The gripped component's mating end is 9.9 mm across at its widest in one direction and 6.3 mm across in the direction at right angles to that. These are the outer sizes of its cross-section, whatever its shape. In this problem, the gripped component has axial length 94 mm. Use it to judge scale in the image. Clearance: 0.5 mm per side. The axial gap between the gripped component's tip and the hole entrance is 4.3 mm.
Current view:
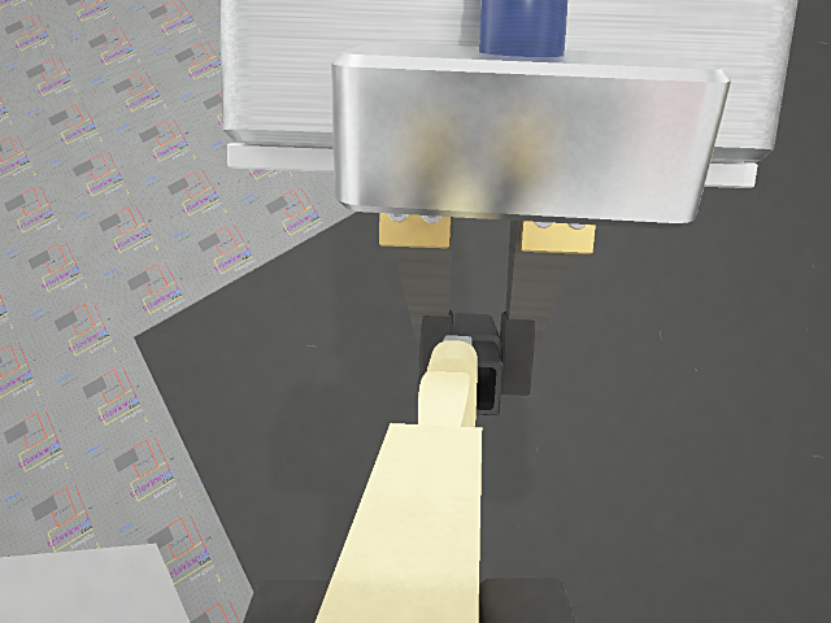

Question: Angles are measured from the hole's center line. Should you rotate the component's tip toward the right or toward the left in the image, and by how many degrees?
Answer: Toward the left, 5°

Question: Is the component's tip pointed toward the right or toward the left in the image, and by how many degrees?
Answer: Toward the right, 5°
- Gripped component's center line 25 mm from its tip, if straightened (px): (462, 398)

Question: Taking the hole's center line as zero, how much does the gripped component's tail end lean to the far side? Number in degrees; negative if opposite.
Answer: -1

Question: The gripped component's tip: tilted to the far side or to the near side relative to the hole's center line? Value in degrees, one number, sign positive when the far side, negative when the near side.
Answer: +1
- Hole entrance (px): (480, 388)
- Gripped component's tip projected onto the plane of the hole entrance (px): (456, 350)
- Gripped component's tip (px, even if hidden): (457, 356)
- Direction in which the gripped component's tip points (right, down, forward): [0.12, -0.22, 0.97]
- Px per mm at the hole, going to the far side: 4.0
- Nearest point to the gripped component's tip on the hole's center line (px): (481, 395)
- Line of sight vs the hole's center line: 22 degrees

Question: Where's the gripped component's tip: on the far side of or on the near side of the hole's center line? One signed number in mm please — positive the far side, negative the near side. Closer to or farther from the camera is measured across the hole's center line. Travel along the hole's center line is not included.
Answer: -10.2
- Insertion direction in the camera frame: [0.03, -0.23, 0.97]
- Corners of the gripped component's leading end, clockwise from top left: (444, 335), (471, 336), (470, 376), (444, 375)
